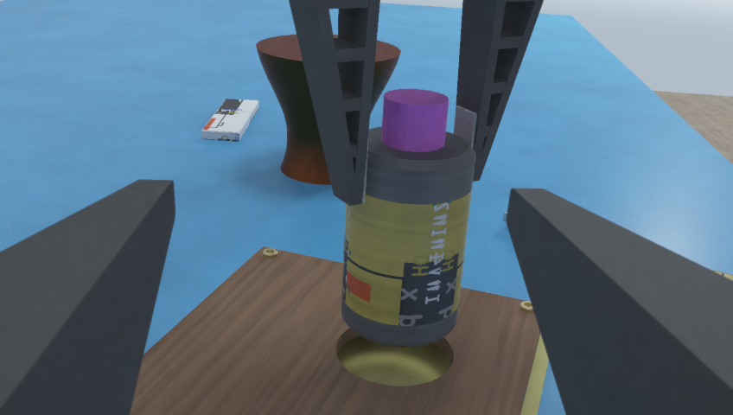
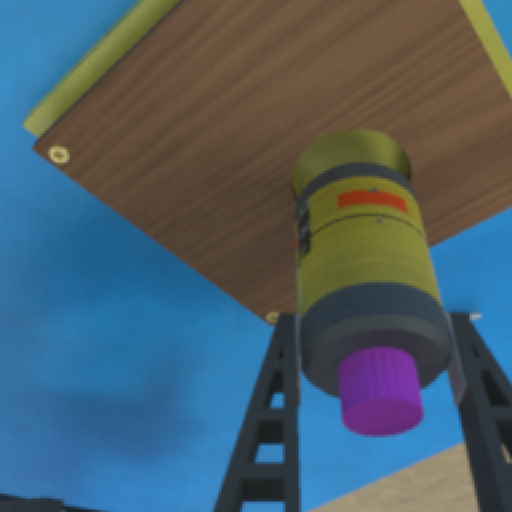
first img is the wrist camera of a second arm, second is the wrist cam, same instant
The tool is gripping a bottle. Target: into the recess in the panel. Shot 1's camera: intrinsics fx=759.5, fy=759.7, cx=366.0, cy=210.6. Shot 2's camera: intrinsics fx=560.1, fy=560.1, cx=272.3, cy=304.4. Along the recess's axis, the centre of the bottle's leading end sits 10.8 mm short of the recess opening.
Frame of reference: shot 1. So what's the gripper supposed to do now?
It's lined up and straight, so slide it straight in.
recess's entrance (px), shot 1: (394, 350)
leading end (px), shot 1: (398, 319)
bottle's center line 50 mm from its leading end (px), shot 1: (411, 154)
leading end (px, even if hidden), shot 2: (354, 207)
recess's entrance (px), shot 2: (350, 181)
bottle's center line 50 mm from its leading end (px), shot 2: (374, 355)
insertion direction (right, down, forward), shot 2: [0.00, -0.77, 0.64]
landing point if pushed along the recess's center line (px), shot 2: (351, 182)
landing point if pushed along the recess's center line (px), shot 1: (395, 350)
